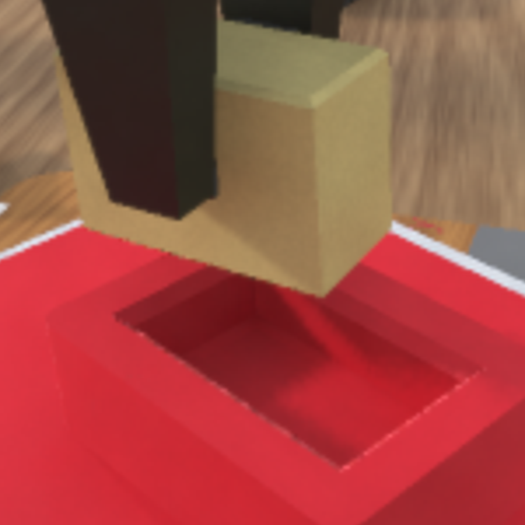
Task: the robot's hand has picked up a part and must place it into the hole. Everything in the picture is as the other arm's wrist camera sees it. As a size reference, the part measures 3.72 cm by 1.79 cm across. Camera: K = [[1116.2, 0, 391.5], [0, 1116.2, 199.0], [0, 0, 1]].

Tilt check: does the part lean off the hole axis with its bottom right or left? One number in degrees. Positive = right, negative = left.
0
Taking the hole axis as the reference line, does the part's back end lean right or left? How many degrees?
0°
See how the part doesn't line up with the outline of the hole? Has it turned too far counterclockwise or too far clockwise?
counterclockwise
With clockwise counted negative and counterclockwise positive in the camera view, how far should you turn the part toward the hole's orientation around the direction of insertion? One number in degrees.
-16°
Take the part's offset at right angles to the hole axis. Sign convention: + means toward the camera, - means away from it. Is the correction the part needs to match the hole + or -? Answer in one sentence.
The correction is +.
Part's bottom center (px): [236, 233]
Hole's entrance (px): [290, 340]
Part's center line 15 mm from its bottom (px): [227, 132]
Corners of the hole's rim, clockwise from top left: [131, 314], [251, 252], [463, 369], [341, 455]
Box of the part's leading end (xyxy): [93, 180, 382, 297]
